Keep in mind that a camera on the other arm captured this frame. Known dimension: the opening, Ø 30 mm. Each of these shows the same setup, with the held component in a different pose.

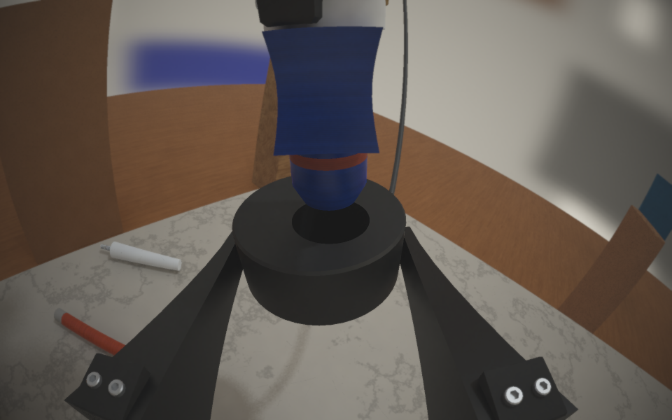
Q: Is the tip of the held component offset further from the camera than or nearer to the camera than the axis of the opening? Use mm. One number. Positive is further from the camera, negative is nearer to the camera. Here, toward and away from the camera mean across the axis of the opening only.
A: 0.0
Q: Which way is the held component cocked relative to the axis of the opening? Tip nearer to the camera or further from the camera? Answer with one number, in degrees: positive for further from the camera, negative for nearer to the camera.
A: 0.0
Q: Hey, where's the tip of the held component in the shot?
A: [329, 195]

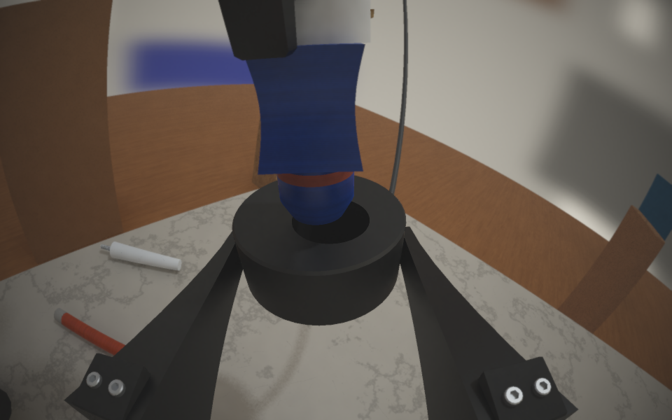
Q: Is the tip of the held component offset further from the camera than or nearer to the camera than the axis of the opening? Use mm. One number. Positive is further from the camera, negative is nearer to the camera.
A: -2.1
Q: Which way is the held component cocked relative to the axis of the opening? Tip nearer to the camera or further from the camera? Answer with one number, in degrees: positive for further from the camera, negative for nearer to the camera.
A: 0.0
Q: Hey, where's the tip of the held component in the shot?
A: [317, 208]

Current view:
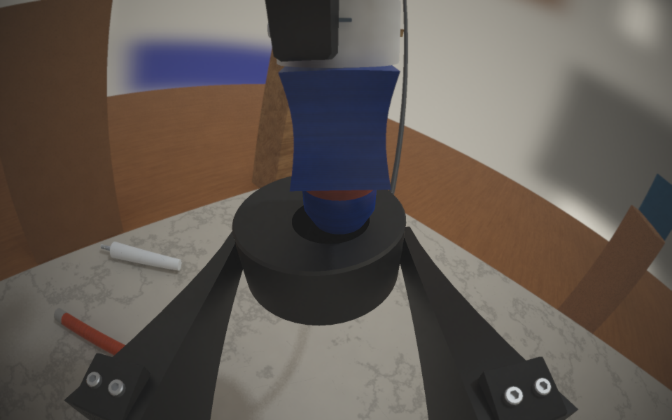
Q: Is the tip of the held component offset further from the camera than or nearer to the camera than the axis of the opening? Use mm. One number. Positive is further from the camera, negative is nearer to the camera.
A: -0.6
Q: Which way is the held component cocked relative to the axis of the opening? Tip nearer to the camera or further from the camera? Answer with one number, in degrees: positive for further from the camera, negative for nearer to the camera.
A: 2.0
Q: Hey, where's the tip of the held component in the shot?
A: [339, 217]

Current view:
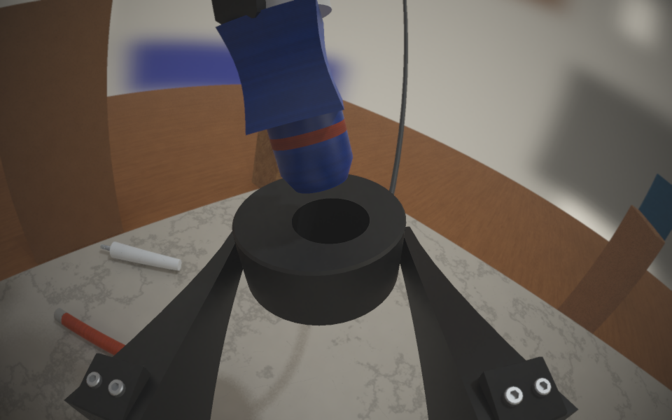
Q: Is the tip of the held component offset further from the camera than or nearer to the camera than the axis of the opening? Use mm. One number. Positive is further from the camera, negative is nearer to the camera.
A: 1.3
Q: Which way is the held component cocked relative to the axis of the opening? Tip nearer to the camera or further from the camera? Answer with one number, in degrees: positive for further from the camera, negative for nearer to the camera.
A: -9.2
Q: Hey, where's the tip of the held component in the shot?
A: [320, 181]

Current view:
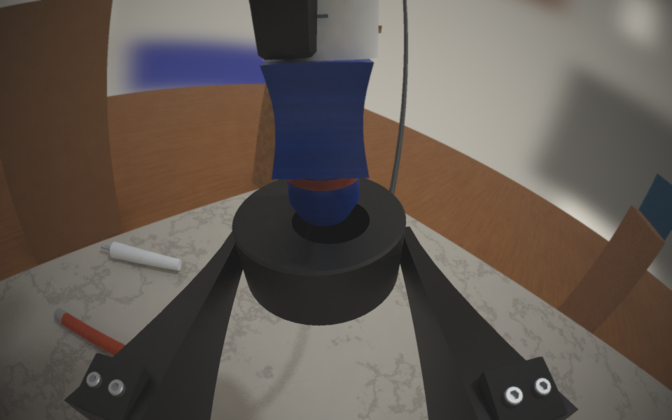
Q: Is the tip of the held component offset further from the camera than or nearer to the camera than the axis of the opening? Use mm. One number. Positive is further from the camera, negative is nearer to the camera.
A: 3.0
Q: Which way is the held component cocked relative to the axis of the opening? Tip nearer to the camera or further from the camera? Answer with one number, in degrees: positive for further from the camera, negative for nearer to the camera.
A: 0.3
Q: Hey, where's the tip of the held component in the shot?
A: [324, 210]

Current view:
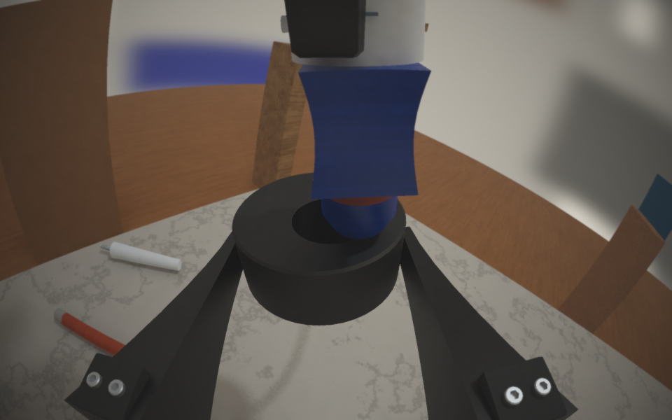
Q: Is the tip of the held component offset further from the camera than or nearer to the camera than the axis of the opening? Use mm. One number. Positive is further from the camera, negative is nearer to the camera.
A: -4.9
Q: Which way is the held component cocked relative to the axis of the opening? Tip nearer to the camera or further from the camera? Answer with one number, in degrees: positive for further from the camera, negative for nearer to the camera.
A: 3.9
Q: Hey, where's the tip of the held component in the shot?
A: [358, 220]

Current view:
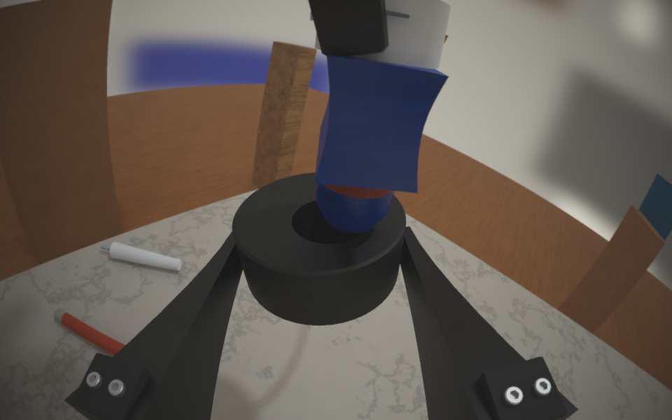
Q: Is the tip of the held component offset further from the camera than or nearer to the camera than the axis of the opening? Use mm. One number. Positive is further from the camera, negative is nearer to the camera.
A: -2.8
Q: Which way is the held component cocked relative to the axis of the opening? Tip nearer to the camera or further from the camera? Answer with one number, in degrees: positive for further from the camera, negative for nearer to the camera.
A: 2.3
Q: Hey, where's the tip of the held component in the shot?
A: [350, 215]

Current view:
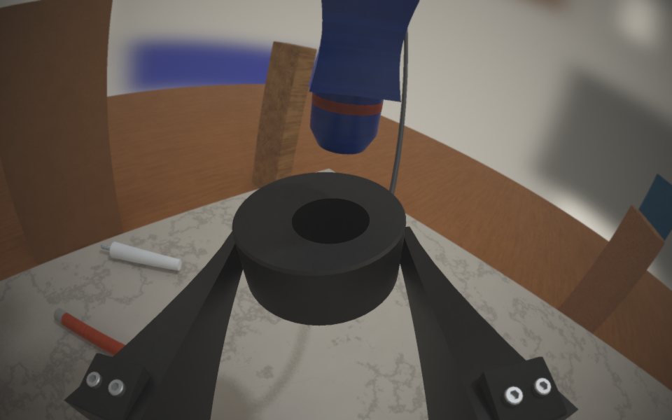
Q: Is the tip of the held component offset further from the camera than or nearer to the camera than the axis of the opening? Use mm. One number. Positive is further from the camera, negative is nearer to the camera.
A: 18.2
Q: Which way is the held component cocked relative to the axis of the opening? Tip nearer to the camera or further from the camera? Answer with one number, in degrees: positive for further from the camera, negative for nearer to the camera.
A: 3.3
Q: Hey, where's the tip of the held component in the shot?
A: [341, 143]
